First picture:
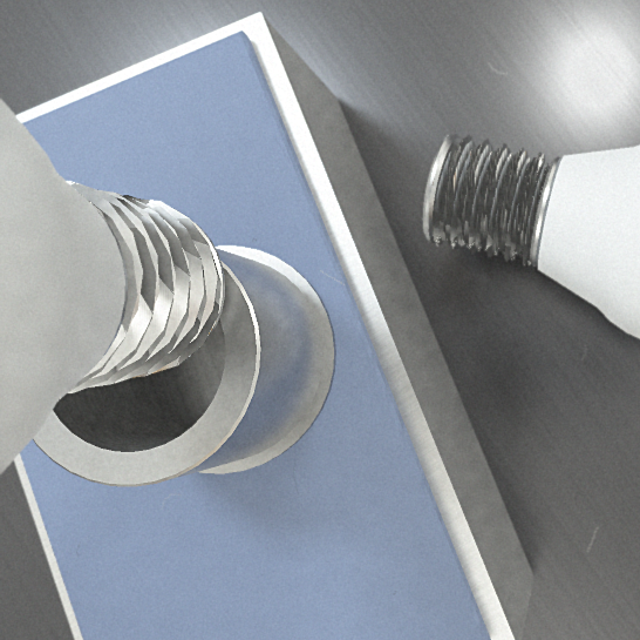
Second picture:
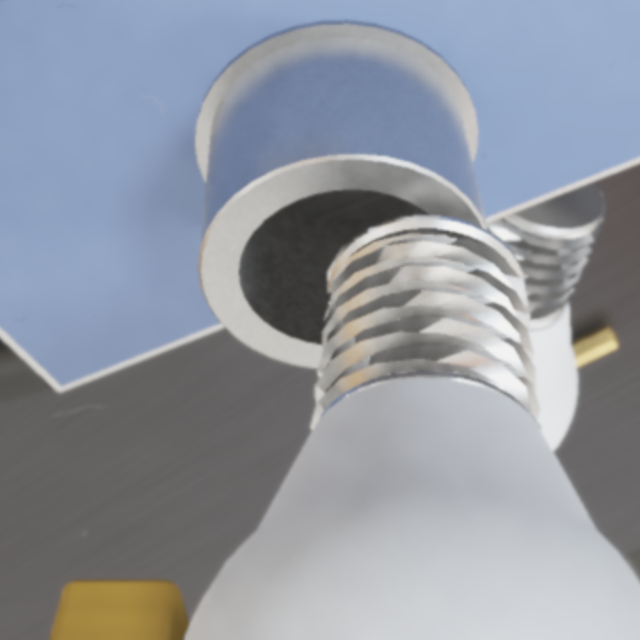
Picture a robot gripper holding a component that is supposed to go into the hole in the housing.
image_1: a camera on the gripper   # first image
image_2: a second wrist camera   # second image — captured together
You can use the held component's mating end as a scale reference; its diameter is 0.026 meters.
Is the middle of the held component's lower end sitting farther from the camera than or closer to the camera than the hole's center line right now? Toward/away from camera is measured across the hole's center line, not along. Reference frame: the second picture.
farther

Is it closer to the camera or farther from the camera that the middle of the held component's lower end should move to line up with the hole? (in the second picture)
closer

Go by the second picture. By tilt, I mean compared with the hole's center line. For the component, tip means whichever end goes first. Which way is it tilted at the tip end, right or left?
right

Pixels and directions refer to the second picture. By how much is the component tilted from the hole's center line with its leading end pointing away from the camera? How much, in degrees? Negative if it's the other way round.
-1

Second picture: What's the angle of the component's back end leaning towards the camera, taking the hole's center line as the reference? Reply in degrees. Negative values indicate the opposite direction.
-1
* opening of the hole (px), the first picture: (132, 356)
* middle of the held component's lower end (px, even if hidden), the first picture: (142, 287)
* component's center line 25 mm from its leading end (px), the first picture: (14, 287)
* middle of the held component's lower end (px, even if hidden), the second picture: (426, 283)
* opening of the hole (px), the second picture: (347, 272)
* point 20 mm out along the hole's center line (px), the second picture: (355, 394)
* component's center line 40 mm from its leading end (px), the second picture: (426, 572)
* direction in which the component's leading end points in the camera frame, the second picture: [0.00, -0.63, 0.77]
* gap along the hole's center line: 1.4 mm
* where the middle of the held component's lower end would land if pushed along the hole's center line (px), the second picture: (425, 276)
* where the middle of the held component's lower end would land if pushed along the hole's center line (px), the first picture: (147, 288)

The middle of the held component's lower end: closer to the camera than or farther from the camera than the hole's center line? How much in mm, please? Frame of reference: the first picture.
closer, 0.7 mm

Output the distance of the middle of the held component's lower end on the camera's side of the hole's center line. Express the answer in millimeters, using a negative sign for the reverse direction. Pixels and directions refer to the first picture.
0.7
